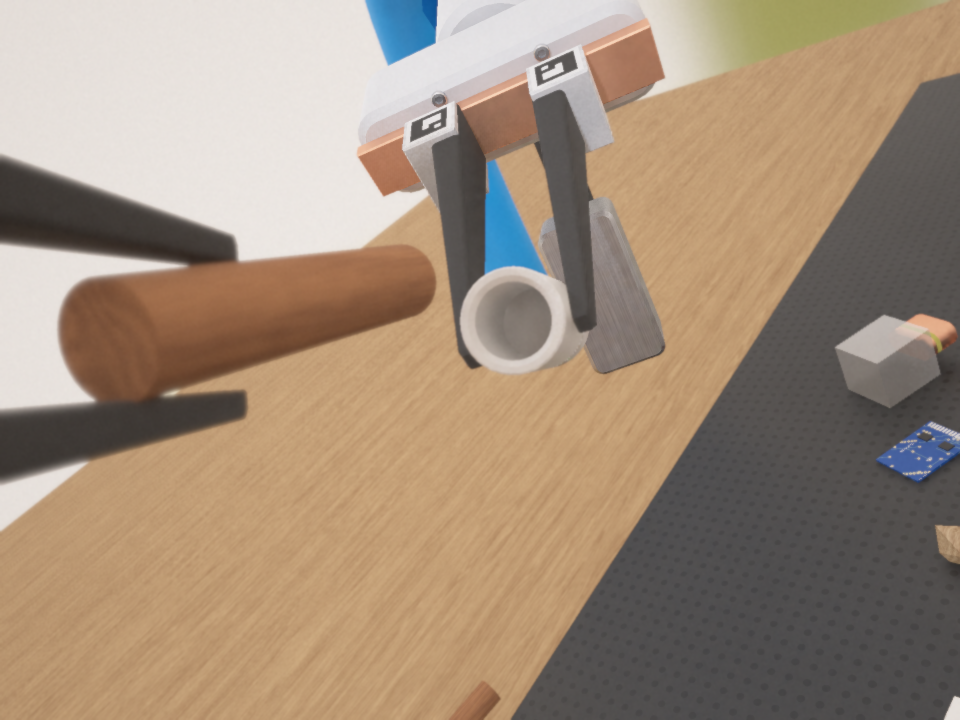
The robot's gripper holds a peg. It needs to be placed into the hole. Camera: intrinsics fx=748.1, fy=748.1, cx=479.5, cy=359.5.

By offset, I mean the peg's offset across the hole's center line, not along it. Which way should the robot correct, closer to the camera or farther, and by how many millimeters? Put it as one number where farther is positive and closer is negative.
-19.6 mm

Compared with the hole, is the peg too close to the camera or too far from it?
Too far

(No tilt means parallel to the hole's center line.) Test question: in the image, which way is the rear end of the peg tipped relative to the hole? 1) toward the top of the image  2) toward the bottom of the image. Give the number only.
2

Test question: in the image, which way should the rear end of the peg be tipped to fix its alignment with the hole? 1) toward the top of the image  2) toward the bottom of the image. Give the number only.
1

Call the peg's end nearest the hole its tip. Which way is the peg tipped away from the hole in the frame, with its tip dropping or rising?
rising

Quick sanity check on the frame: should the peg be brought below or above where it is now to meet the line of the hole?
Below

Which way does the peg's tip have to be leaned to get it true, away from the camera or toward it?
Away
